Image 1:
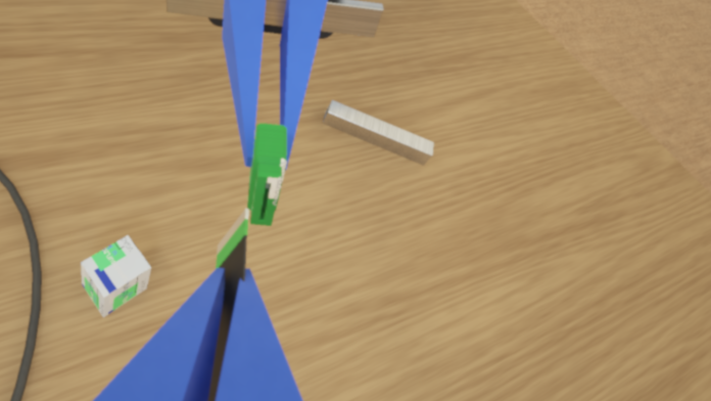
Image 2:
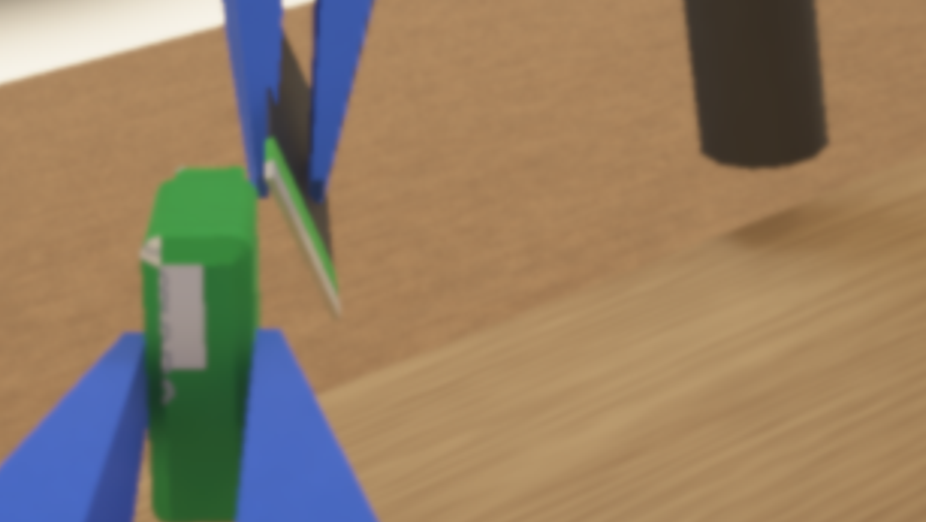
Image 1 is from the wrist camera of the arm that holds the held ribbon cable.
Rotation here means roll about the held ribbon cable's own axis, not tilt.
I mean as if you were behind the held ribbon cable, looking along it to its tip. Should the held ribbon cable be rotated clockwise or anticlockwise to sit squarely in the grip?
Anticlockwise
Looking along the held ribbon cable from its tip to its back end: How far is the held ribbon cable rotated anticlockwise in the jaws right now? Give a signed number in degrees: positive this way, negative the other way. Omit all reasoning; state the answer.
28
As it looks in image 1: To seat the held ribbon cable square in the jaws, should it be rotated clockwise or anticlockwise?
Anticlockwise
